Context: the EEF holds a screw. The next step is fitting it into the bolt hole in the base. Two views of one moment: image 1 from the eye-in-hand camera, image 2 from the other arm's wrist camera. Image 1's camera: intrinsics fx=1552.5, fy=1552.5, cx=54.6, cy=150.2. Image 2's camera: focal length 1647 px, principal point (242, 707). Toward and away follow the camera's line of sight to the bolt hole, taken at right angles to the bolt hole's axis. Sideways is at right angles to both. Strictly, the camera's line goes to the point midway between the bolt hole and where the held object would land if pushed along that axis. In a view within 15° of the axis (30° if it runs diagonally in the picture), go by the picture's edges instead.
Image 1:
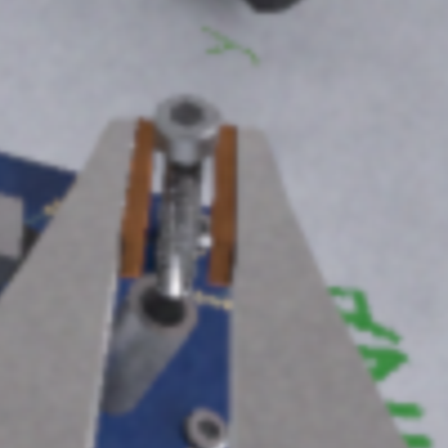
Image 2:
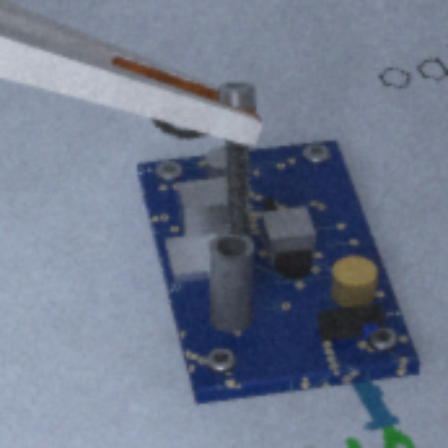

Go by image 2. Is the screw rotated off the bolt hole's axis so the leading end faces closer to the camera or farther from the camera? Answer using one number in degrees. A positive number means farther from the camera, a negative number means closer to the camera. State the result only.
-20.8
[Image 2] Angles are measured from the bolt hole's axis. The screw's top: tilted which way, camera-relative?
Away from the camera.
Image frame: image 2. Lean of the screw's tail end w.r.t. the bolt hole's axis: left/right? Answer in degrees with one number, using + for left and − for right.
+1.0
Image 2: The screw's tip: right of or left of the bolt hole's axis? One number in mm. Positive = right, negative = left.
+1.2
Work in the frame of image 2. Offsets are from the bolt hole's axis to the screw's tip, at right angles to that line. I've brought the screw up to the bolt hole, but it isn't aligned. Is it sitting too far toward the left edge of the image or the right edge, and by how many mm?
The right edge, 1.2 mm
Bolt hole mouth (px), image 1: (163, 305)
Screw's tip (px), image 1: (174, 283)
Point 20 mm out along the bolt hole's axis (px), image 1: (247, 188)
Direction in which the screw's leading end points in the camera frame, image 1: [0.00, 0.71, 0.71]
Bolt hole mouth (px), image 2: (231, 246)
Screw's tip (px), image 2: (238, 234)
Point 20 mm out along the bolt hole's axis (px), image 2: (231, 144)
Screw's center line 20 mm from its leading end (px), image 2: (236, 111)
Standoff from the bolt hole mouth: 2.5 mm
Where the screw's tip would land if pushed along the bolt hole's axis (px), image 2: (238, 246)
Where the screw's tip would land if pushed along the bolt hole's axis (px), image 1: (164, 297)
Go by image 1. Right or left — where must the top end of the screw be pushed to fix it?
It must be pushed to the right.
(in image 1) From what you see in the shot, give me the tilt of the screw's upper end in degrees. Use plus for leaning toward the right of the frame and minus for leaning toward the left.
-19.4°
